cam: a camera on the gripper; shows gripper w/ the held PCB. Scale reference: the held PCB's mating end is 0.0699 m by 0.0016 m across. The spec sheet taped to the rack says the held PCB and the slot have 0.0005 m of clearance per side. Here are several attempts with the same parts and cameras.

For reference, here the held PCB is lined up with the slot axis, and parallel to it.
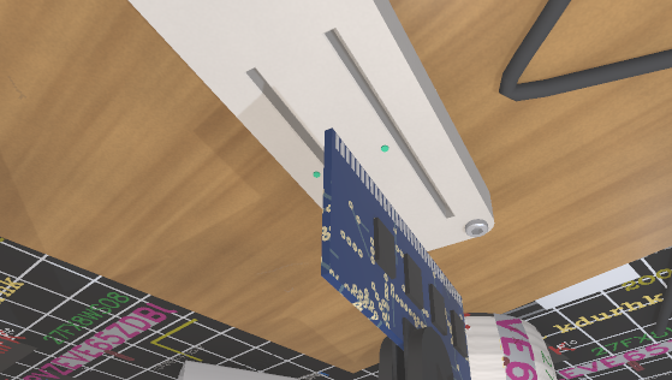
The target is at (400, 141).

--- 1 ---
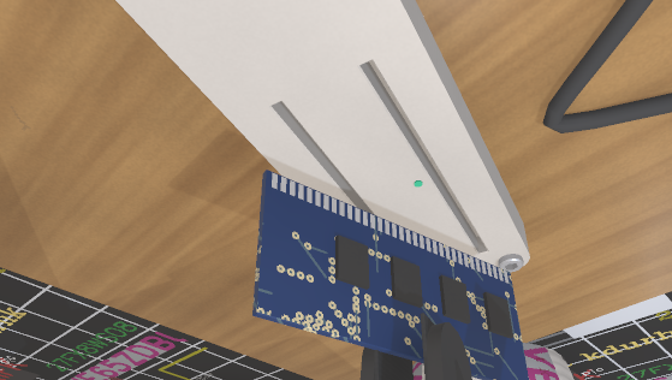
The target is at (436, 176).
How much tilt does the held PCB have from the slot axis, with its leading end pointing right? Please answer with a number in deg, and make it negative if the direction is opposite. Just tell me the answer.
-1
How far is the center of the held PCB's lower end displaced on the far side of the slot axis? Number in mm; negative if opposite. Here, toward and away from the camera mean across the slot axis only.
3
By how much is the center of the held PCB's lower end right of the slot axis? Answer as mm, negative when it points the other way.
-9
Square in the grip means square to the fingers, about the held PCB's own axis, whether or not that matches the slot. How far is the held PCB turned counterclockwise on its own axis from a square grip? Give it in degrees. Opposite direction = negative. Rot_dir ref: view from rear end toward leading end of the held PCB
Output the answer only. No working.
26
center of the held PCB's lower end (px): (402, 228)
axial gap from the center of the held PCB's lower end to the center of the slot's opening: 12 mm
